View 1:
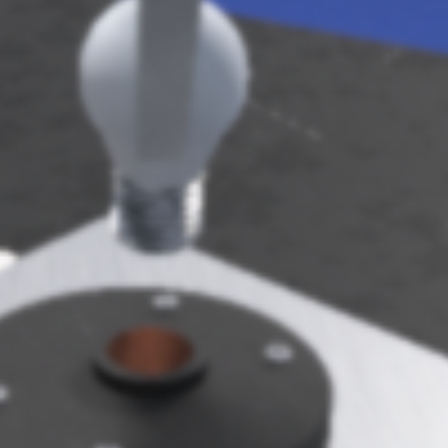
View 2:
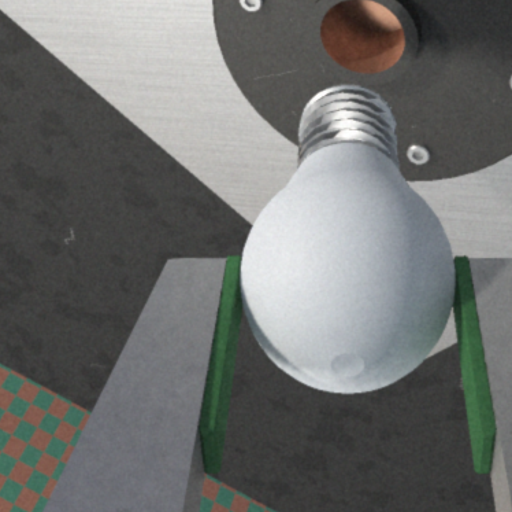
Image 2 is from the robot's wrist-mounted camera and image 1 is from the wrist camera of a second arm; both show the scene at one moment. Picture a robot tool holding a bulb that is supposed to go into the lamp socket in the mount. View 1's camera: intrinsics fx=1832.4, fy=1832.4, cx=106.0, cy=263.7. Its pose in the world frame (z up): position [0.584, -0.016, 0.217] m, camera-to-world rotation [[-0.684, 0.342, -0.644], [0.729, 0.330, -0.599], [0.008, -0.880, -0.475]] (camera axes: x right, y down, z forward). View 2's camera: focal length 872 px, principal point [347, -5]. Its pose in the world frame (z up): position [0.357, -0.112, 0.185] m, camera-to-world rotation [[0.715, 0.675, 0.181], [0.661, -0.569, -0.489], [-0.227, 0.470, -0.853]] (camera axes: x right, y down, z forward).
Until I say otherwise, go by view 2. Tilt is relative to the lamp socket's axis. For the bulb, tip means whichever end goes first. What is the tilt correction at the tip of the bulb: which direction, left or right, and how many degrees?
Right, 12°

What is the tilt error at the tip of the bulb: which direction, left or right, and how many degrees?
Left, 12°

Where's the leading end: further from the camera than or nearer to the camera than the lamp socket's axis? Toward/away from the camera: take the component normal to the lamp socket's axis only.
nearer

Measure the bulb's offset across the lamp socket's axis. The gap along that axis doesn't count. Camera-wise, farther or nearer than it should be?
Nearer

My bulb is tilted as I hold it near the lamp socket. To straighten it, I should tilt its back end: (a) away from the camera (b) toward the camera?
a

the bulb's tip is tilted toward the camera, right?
no
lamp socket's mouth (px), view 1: [150, 350]
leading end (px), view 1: [155, 229]
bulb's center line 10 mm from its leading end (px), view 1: [158, 179]
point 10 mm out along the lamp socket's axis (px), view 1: [151, 296]
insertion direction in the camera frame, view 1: [-0.01, 0.88, 0.47]
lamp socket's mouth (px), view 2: [362, 36]
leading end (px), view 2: [347, 121]
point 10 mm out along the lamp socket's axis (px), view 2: [348, 69]
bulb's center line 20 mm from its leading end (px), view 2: [347, 218]
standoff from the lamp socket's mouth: 23.9 mm
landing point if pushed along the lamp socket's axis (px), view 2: [380, 37]
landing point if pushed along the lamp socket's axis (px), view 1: [152, 359]

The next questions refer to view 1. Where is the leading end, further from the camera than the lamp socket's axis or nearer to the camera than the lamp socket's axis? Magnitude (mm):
3.1 mm nearer

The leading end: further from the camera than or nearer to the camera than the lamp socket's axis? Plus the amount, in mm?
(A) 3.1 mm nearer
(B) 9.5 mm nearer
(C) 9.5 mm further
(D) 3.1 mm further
A
